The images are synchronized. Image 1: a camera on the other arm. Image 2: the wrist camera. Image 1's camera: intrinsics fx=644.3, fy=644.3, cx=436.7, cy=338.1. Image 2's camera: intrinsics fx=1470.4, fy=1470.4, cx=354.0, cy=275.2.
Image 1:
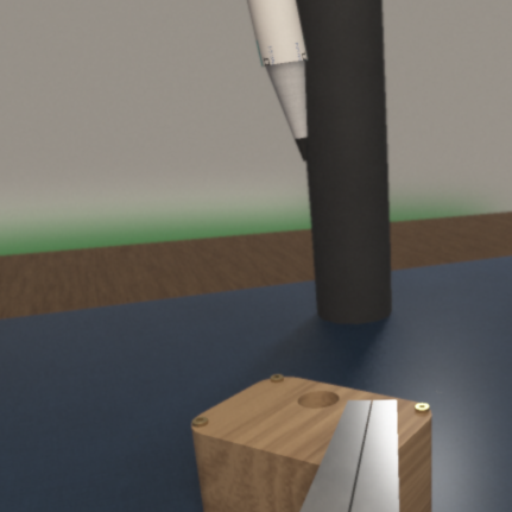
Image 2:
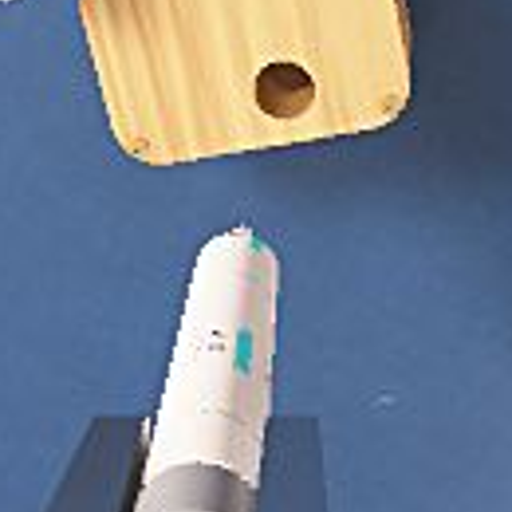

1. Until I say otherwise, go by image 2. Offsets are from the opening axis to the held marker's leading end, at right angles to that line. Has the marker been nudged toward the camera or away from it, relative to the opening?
Away from it
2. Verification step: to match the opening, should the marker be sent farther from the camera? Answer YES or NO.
NO
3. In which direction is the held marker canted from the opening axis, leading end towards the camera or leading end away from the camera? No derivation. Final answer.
Away
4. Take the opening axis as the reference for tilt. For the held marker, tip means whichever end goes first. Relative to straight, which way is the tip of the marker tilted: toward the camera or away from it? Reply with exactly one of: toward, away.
away
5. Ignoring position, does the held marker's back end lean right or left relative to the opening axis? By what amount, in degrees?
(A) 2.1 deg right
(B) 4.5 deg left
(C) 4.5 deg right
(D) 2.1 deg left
A
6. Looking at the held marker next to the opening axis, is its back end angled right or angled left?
Right
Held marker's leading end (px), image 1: (305, 160)
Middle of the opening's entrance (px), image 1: (318, 399)
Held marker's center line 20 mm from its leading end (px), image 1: (292, 97)
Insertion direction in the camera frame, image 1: [0.00, 0.94, 0.34]
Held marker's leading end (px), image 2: (244, 227)
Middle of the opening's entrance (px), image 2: (284, 90)
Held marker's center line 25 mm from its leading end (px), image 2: (238, 263)
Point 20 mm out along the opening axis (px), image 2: (276, 115)
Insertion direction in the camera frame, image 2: [0.05, -0.41, 0.91]
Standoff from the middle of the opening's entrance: 86.6 mm
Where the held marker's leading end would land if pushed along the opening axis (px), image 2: (284, 95)
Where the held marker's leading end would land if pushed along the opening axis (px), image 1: (321, 398)
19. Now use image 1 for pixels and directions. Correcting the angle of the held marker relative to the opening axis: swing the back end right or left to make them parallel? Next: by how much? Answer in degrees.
8.5 deg right
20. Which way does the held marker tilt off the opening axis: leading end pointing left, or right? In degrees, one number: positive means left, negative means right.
-8.5
